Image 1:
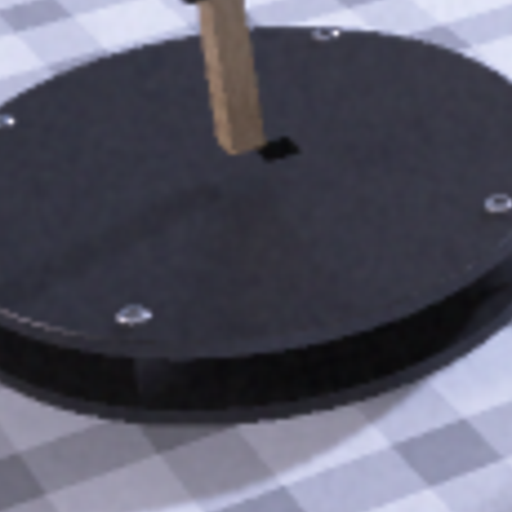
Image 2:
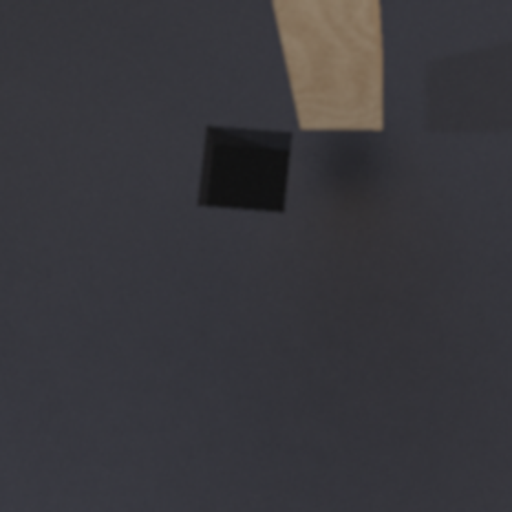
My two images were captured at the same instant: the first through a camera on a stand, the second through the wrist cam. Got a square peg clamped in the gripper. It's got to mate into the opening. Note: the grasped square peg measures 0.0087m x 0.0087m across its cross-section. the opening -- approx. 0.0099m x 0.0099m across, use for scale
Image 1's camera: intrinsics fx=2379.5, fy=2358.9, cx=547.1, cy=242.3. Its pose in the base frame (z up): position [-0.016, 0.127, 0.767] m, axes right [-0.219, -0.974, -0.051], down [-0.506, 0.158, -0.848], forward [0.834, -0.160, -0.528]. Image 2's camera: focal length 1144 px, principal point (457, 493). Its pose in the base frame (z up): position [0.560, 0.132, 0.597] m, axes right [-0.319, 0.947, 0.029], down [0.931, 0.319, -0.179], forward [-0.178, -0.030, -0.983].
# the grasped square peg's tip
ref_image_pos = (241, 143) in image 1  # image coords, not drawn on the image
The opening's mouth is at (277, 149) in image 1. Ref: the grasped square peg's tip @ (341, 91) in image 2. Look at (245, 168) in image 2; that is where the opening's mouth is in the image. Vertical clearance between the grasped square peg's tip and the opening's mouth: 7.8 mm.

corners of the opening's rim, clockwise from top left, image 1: (252, 146), (288, 135), (303, 152), (266, 162)
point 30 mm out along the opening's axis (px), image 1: (264, 43)
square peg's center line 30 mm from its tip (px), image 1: (225, 35)
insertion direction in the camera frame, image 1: [0.05, 0.85, 0.53]
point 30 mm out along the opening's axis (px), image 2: (193, 13)
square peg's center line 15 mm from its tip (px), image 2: (331, 12)
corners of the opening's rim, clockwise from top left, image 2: (206, 125), (292, 132), (284, 213), (196, 206)
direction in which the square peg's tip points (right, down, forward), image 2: [-0.03, 0.16, 0.99]
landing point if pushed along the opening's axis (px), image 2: (346, 127)
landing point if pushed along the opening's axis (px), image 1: (245, 171)
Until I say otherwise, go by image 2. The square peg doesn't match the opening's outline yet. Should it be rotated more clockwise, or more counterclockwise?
It should be rotated more clockwise.
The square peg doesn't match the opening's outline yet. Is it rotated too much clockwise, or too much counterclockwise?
It's rotated too much counterclockwise.
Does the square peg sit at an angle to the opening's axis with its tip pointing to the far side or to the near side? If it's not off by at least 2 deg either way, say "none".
none
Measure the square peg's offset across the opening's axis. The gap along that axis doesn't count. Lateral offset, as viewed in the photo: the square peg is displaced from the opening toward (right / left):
Right
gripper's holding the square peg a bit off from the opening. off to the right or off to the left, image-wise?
to the right
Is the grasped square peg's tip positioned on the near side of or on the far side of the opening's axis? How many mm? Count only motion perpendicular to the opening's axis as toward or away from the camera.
far side, 2 mm
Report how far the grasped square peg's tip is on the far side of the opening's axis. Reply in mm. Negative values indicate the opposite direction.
+2
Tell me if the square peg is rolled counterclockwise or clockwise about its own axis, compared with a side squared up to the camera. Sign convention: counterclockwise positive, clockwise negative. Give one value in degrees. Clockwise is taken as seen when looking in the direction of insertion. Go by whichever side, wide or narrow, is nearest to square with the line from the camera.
-7
